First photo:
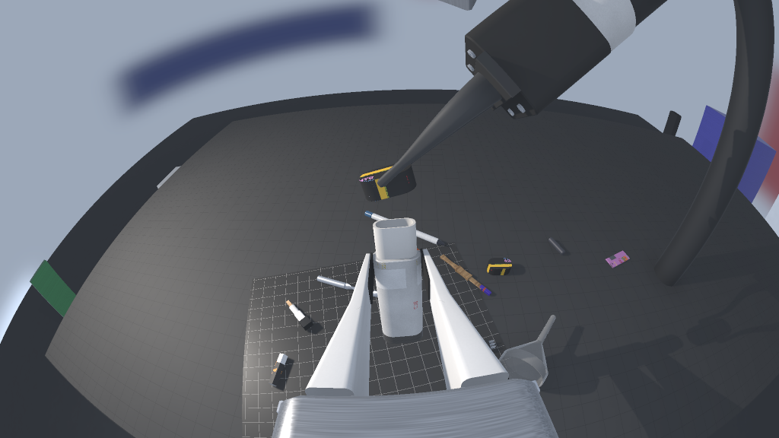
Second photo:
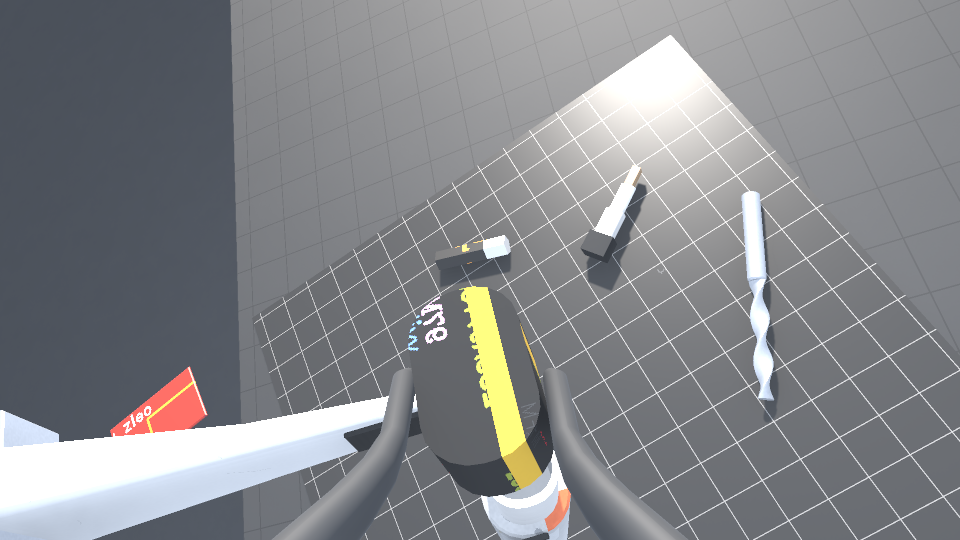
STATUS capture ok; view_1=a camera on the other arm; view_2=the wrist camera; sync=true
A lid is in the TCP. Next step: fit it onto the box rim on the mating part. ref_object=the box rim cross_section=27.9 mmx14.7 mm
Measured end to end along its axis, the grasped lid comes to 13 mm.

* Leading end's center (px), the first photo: (391, 190)
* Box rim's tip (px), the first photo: (394, 223)
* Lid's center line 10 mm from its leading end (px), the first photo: (386, 176)
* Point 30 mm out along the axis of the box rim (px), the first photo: (390, 178)
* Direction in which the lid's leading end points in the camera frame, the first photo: [0.27, 0.83, 0.49]
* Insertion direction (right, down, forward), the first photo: [0.07, 0.91, 0.41]
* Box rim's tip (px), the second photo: (510, 437)
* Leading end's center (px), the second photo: (490, 405)
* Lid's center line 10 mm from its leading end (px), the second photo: (475, 378)
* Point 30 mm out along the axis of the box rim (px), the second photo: (499, 391)
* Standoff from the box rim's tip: 22.8 mm
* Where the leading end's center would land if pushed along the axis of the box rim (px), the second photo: (500, 438)
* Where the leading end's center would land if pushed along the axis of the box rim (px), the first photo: (393, 224)

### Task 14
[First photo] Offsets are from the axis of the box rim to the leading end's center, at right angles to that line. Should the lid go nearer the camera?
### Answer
No

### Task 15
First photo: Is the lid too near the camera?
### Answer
Yes

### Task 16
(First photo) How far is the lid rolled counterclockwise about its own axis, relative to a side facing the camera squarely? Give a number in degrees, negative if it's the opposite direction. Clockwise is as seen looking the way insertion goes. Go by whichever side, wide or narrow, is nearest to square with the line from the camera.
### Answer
-7.5

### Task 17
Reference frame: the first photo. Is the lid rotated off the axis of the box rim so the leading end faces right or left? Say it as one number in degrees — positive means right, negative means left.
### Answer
12.1

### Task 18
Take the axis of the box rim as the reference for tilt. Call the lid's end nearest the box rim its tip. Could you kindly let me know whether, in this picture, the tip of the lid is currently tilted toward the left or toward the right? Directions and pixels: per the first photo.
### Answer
The tip is tilted toward the right.

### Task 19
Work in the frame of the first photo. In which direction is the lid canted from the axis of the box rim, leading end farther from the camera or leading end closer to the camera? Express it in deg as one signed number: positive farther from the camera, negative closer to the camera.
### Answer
6.1

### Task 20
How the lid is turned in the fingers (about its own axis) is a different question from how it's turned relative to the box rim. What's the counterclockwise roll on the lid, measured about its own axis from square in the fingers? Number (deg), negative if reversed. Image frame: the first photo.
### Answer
11.0

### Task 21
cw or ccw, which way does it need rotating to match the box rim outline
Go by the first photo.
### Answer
ccw
